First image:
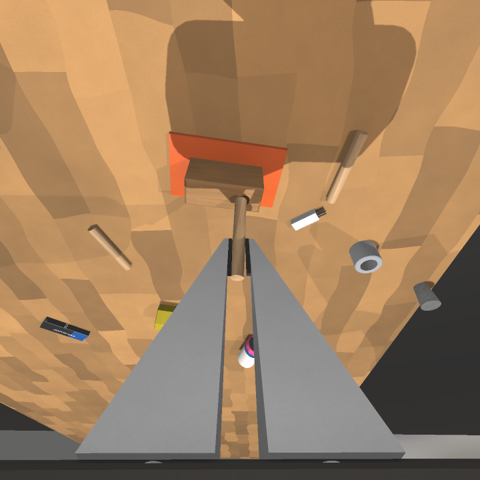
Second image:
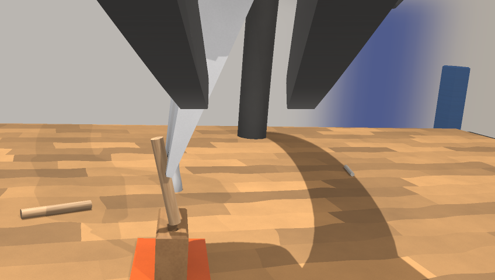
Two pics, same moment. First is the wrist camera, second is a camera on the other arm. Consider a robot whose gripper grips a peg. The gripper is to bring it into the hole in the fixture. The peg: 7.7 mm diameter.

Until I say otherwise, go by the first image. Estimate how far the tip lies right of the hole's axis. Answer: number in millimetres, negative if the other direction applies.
-2.2
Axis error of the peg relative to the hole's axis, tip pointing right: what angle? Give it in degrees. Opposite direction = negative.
+1.4
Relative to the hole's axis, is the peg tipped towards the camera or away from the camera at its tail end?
Away
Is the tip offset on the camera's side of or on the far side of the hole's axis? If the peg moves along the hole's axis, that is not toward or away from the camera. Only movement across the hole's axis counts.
Camera's side
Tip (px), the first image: (240,200)
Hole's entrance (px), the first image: (244,200)
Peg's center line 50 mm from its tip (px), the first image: (237,267)
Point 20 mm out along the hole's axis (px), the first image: (243,218)
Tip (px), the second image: (174,222)
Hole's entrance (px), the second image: (172,229)
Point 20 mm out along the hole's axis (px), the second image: (173,199)
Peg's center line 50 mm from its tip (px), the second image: (158,148)
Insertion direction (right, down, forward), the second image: [-0.07, 0.98, 0.20]
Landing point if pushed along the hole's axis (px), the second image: (174,227)
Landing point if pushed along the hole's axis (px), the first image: (240,197)
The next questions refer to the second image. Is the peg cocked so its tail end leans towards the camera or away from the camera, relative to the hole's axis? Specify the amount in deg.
Towards, 0.5°
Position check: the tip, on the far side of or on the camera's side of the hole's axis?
Far side
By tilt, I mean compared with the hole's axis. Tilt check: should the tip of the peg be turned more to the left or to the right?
left
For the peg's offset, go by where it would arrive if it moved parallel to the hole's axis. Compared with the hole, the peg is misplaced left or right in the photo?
Right
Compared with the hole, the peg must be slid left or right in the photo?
Left
